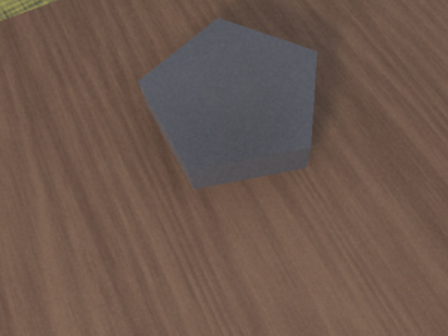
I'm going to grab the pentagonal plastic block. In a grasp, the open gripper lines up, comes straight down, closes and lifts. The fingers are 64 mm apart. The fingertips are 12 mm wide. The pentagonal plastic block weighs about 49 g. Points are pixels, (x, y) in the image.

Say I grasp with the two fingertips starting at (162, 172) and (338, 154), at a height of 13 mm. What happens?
It's held firmly, and lifts cleanly.
